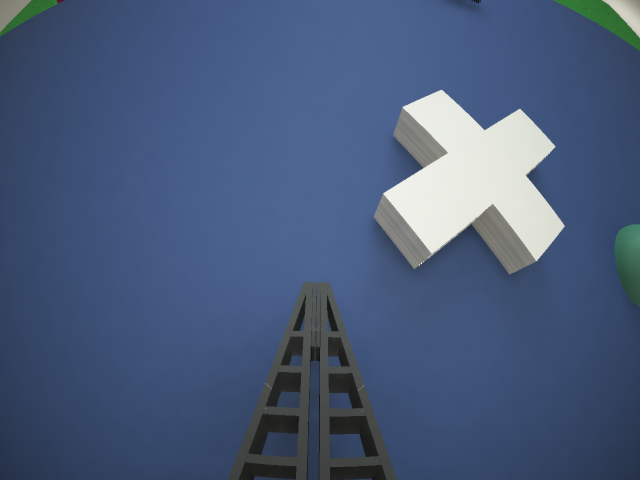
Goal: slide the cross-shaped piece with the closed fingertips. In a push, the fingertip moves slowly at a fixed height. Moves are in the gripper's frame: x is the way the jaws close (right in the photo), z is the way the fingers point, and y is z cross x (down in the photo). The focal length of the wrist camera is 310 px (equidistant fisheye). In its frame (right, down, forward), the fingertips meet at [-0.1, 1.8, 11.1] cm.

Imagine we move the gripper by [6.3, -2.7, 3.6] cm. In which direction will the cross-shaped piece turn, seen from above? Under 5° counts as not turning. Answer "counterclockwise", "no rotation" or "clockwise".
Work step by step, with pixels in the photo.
The push goes from [316, 290] to [461, 188].
In the photo, it goes mostly right.
The center of mass is at [479, 176].
The push's line passes through the center of mass.
Pushing right, through the center of mass, slides it with almost no turn.
Answer: no rotation
